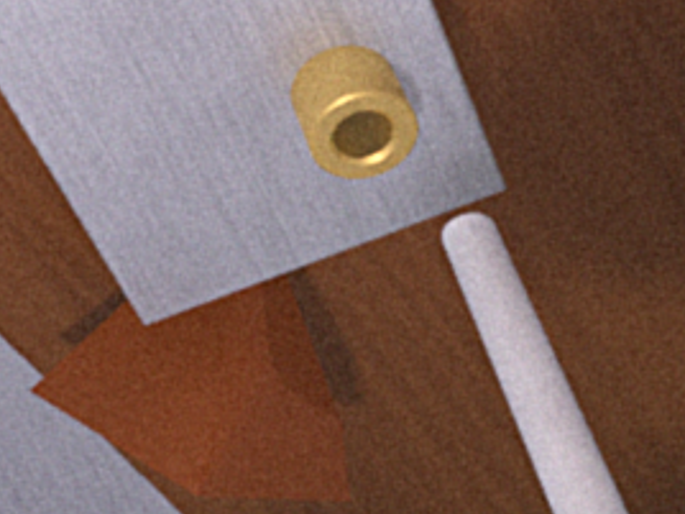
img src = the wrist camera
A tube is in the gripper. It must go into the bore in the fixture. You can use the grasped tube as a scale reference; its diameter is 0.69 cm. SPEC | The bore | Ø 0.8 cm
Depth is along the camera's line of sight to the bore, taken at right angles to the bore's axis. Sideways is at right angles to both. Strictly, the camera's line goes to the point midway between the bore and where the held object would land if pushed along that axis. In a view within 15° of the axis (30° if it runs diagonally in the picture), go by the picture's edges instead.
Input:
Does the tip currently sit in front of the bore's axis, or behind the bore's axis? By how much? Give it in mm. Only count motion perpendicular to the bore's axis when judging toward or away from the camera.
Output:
11.4 mm behind
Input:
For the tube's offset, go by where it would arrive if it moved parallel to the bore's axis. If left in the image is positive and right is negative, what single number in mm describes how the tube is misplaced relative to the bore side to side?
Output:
-6.8 mm
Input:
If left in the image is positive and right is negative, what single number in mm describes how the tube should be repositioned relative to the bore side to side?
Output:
+6.8 mm
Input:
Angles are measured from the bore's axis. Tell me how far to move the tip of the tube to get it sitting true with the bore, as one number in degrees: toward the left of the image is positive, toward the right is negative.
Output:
2.4°
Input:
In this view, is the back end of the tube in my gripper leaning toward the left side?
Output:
Yes
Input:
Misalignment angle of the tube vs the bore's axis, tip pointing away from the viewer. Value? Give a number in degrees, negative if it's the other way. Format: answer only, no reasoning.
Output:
-1.3
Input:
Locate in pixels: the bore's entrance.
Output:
x=364, y=137
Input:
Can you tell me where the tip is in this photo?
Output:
x=468, y=233
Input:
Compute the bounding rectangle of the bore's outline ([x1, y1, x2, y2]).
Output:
[334, 113, 394, 161]
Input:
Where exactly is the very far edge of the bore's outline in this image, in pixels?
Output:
x=374, y=158
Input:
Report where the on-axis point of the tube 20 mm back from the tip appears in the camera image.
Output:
x=518, y=347
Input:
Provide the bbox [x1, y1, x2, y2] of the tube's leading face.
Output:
[441, 213, 495, 252]
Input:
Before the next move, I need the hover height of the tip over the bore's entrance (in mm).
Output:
12.0
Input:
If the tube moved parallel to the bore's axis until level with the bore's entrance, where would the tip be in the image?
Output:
x=440, y=176
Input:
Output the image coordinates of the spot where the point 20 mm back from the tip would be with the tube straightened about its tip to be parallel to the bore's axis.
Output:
x=523, y=342
